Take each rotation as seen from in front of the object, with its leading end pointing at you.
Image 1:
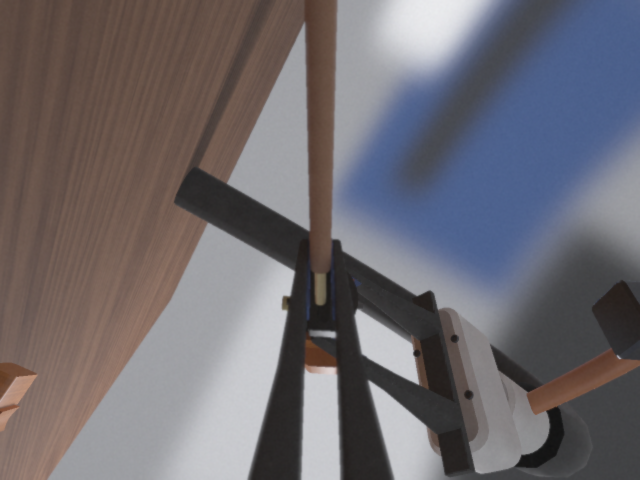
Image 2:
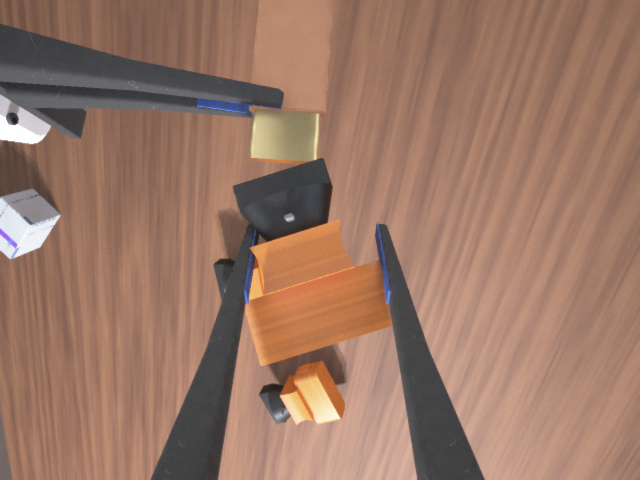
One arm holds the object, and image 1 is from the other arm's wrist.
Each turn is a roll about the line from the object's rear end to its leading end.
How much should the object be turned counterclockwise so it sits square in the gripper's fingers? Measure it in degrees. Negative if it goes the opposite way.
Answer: +4
